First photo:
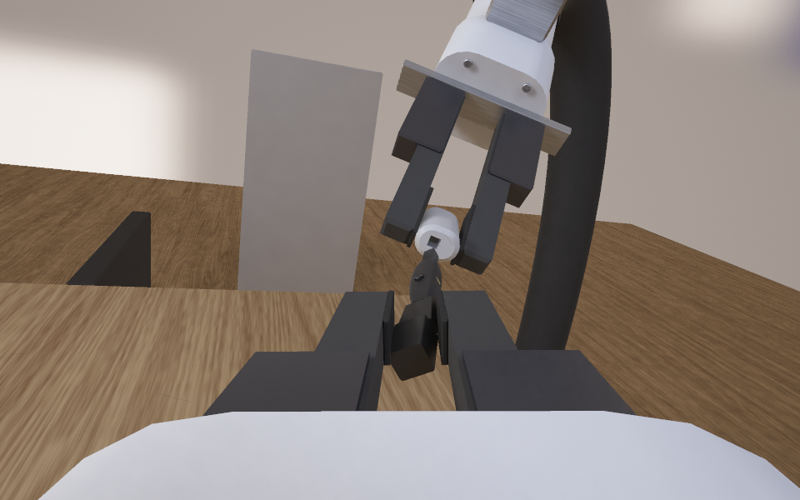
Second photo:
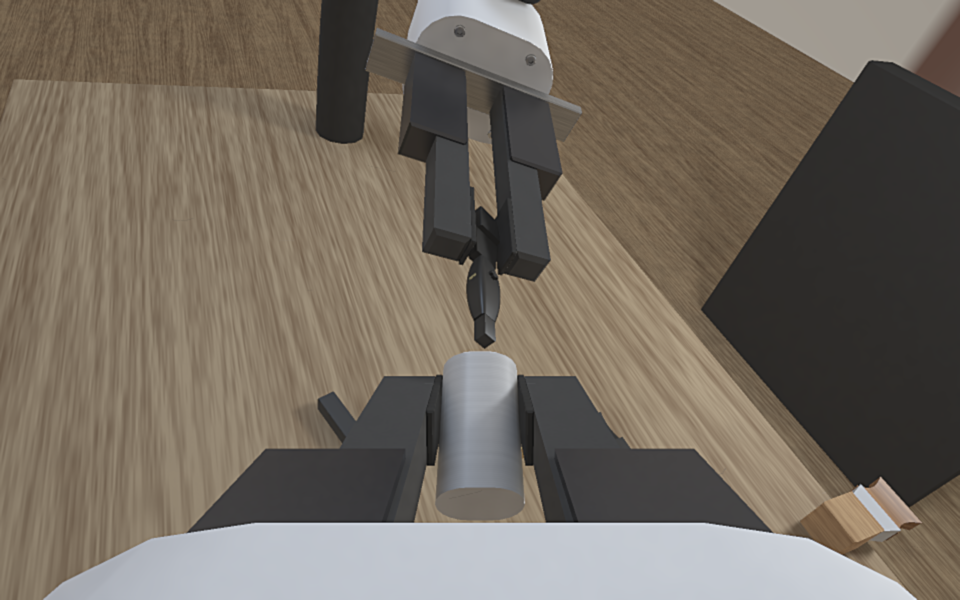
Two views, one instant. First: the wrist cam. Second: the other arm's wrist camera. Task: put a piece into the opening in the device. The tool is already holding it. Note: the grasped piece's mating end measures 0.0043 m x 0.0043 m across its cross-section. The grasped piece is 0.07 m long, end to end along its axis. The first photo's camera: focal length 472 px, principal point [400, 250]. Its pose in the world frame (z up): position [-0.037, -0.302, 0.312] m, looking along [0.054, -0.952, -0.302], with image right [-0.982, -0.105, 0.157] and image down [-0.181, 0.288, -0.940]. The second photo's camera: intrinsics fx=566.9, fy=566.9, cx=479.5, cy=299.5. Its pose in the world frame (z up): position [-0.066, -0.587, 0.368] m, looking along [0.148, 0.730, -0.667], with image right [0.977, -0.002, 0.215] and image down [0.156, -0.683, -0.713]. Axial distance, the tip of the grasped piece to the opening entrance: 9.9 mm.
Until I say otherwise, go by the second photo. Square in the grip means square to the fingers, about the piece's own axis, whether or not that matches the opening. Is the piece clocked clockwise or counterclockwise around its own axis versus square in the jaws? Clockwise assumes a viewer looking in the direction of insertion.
Counterclockwise

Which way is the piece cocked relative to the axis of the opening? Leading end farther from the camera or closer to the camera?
Closer

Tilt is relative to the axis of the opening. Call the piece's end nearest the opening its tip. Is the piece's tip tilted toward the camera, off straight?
Yes.

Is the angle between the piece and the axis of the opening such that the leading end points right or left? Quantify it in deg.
1° right

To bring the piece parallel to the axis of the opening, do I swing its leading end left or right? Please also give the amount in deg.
1° left

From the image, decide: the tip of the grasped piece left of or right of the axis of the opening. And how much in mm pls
0.2 mm left

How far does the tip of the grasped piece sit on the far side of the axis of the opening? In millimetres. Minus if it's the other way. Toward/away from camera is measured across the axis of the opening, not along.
+2.0
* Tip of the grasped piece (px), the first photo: [431, 253]
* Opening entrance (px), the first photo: [433, 242]
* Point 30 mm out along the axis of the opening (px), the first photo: [430, 265]
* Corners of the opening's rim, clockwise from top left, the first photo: [430, 235], [441, 239], [436, 249], [426, 245]
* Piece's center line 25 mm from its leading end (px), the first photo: [425, 283]
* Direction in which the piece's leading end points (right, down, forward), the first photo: [0.14, -0.40, 0.91]
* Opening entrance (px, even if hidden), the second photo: [486, 363]
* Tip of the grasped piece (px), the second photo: [484, 341]
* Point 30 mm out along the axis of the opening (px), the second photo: [485, 287]
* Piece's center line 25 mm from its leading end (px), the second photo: [483, 289]
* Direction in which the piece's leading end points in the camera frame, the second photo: [0.01, 0.59, -0.81]
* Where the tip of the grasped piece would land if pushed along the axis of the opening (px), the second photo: [485, 368]
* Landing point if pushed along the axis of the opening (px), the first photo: [432, 247]
